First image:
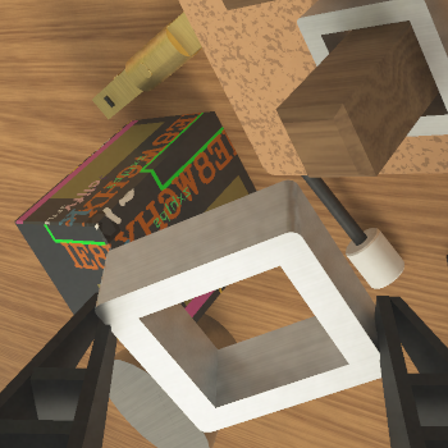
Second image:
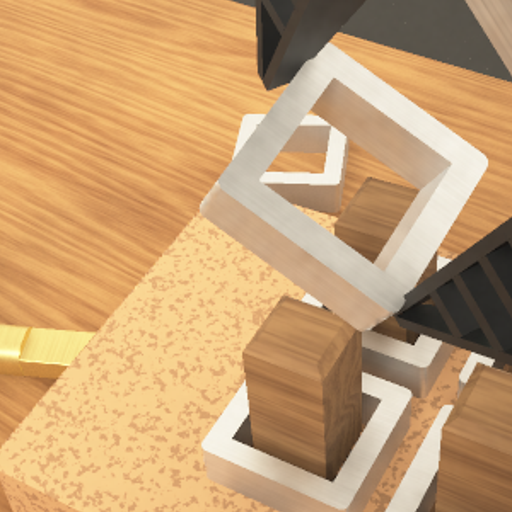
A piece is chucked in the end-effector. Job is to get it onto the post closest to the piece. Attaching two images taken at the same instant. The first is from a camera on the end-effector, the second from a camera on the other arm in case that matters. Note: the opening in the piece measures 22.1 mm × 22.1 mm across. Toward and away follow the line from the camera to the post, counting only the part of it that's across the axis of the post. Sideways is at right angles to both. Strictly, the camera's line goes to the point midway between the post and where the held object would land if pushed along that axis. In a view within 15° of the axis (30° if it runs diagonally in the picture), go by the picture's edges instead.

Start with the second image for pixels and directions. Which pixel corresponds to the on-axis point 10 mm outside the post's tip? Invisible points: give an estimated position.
(298, 291)
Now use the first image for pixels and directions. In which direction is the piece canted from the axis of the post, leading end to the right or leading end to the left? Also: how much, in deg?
27° left
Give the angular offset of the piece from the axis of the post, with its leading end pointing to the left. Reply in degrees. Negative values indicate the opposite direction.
+27
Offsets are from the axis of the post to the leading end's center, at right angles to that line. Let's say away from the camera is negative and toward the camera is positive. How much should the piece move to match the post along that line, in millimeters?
-5 mm
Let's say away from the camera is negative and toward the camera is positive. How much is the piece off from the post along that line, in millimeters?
+5 mm
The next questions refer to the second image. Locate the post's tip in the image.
(301, 329)
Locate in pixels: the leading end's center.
(330, 198)
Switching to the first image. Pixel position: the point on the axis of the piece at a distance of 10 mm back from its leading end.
(245, 337)
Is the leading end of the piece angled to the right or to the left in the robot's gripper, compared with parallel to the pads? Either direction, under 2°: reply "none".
none
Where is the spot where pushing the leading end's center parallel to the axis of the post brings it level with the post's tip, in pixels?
(352, 150)
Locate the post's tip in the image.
(319, 148)
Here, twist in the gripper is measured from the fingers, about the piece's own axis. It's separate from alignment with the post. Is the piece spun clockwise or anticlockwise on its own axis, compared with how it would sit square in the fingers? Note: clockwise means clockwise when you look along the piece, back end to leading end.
Anticlockwise
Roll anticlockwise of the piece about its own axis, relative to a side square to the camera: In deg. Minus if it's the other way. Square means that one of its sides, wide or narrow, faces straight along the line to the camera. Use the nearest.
+28
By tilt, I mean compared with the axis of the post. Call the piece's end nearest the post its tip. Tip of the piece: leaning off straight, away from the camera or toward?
Away
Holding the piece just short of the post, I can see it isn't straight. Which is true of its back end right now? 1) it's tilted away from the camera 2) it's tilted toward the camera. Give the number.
2
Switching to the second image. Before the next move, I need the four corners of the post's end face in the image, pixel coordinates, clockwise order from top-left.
(287, 297), (346, 318), (316, 363), (256, 341)
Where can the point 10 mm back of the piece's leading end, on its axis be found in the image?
(356, 173)
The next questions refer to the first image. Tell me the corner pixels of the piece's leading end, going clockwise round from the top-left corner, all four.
(102, 252), (293, 175), (383, 315), (206, 375)
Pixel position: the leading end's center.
(246, 284)
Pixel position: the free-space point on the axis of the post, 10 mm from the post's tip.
(292, 180)
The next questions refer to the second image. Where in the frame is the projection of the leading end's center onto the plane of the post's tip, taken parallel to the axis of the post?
(335, 345)
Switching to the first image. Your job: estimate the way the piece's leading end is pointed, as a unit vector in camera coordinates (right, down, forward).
[0.02, -0.51, 0.86]
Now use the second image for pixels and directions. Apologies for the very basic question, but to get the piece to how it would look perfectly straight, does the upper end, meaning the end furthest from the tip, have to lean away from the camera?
Yes
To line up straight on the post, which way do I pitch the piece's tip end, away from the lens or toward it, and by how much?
Toward the lens, 26°
